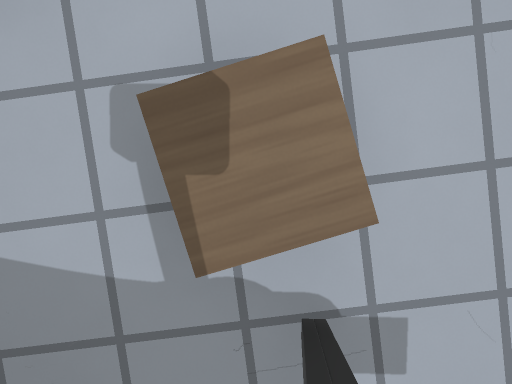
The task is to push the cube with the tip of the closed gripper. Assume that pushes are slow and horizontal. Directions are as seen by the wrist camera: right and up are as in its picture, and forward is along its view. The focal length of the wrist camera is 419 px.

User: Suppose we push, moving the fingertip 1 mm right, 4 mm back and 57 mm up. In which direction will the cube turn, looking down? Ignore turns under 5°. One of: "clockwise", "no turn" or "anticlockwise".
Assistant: anticlockwise

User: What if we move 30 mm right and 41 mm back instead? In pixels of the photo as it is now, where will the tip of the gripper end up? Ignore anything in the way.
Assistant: [439, 373]

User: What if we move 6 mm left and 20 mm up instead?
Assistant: [297, 273]
